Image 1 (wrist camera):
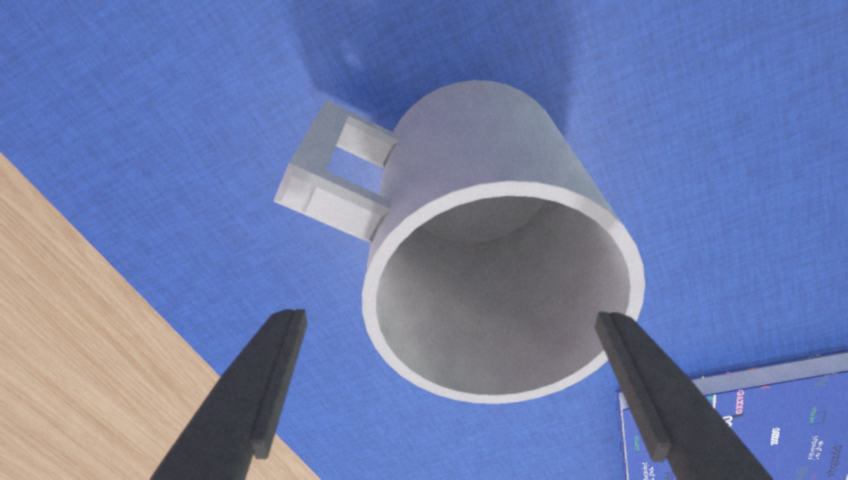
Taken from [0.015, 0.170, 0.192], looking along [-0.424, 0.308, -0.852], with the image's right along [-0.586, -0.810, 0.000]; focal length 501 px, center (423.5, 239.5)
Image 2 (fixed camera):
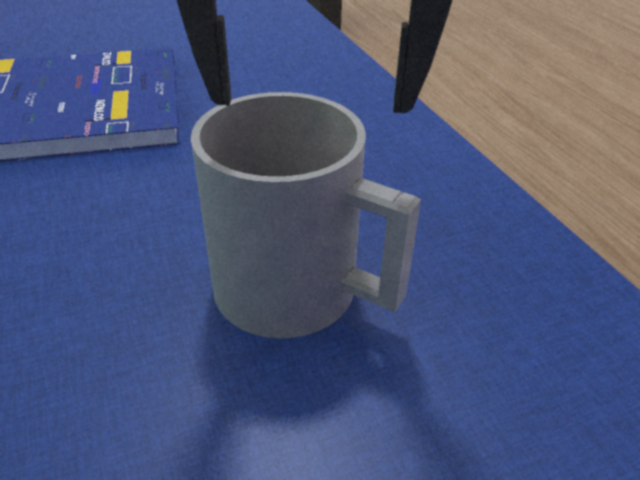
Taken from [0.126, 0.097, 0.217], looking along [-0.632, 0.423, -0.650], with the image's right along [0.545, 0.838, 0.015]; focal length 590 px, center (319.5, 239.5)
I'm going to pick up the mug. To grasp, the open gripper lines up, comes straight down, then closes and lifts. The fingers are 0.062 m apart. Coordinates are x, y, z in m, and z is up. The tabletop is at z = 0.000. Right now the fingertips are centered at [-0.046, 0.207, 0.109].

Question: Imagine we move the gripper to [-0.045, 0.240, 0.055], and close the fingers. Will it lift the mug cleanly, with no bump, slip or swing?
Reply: Yes.

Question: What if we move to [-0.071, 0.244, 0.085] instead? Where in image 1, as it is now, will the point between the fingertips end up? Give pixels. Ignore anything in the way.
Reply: [392, 370]

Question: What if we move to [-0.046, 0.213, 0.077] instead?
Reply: [429, 249]

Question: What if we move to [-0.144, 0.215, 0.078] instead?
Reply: [582, 442]

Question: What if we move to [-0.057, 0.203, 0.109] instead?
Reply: [494, 339]

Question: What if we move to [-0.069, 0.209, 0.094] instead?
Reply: [490, 337]

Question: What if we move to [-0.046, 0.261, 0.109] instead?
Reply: [271, 415]

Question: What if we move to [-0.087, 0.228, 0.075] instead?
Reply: [464, 358]

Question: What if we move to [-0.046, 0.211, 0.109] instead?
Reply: [434, 326]
